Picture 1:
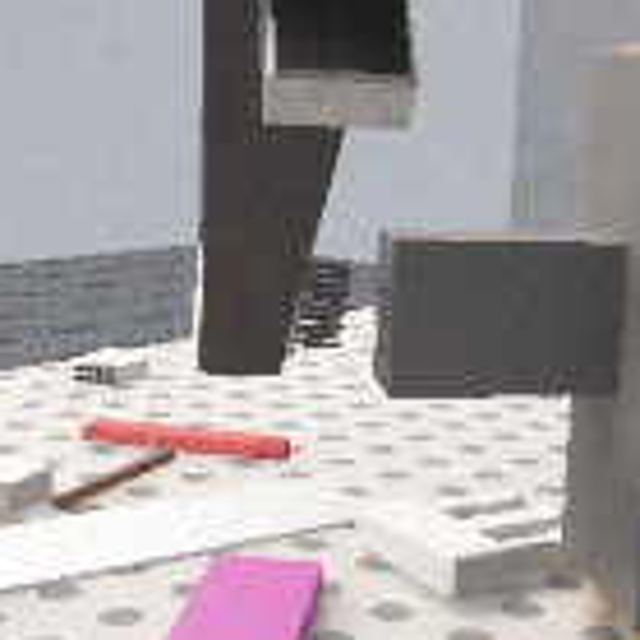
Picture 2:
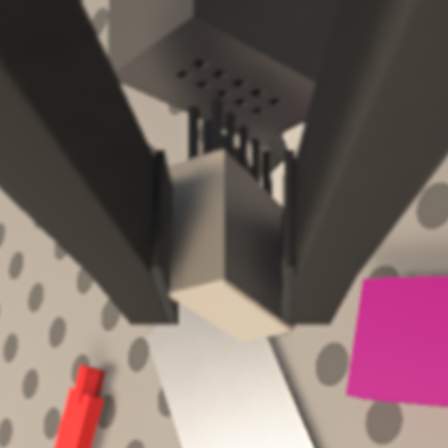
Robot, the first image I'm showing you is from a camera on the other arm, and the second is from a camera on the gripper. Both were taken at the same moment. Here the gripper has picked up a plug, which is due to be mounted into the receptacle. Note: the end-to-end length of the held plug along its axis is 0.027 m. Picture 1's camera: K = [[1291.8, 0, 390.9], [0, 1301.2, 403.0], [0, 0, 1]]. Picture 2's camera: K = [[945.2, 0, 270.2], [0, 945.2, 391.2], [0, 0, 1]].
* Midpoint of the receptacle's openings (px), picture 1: (383, 311)
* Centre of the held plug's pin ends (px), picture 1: (344, 306)
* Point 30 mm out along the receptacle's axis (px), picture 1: (220, 310)
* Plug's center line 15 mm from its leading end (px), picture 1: (263, 302)
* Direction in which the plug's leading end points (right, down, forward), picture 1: [0.97, 0.03, 0.24]
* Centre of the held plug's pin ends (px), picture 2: (231, 131)
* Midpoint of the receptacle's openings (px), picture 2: (230, 89)
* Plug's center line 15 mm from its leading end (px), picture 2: (232, 231)
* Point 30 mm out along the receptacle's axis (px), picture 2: (233, 293)
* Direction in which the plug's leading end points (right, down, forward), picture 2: [-0.02, -0.95, 0.30]
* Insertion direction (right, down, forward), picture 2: [-0.02, -0.97, 0.23]
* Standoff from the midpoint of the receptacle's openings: 7.5 mm
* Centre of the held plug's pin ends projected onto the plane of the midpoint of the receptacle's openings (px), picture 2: (231, 81)
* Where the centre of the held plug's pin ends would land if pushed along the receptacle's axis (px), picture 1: (385, 306)
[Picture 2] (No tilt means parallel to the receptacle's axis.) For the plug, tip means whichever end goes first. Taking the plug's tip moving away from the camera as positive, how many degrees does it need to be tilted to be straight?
-4°
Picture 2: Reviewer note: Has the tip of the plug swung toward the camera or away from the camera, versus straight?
The tip has swung 4° away from the camera.
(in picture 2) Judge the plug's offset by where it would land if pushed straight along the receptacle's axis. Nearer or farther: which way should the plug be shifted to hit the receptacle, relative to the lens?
Farther
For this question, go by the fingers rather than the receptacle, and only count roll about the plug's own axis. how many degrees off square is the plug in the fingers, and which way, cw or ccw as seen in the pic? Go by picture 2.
27° ccw
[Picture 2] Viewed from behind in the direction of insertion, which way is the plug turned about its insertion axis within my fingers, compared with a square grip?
Anticlockwise
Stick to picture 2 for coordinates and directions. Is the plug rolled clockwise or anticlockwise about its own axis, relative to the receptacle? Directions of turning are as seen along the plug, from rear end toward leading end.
Clockwise
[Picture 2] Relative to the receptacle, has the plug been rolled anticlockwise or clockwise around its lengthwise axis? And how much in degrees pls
19 degrees clockwise
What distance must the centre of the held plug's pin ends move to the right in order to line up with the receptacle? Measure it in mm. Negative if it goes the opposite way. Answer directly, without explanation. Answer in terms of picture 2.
-0.1
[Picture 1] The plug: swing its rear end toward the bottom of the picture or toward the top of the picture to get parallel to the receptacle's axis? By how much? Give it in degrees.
2 degrees down
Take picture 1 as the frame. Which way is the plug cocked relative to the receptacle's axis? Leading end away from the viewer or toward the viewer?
Away
